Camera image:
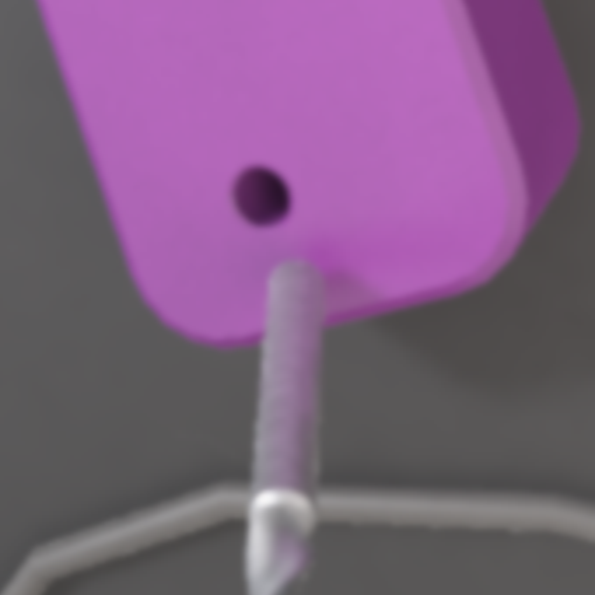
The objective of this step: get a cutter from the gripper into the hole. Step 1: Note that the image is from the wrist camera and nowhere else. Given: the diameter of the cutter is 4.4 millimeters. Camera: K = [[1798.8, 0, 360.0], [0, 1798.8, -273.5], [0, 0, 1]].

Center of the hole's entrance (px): (260, 198)
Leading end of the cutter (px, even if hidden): (297, 280)
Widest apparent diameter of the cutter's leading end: 43 px
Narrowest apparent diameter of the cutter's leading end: 38 px
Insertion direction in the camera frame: [0.31, -0.06, 0.95]
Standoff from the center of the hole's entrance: 2.3 mm
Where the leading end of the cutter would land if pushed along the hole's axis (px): (307, 270)
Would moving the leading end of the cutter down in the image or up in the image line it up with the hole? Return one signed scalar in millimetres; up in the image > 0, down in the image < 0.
+5.6
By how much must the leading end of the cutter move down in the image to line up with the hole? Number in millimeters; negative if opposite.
-5.6
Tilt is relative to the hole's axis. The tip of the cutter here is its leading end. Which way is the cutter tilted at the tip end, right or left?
Left
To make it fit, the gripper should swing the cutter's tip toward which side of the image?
Right
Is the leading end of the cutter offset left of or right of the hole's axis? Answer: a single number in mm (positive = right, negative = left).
+4.0
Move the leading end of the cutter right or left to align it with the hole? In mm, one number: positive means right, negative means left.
-4.0
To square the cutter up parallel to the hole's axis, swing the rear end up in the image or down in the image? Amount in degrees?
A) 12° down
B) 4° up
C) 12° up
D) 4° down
C
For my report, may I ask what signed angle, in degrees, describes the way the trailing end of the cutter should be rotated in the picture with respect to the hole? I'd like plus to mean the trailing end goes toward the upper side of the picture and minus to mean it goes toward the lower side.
+12°
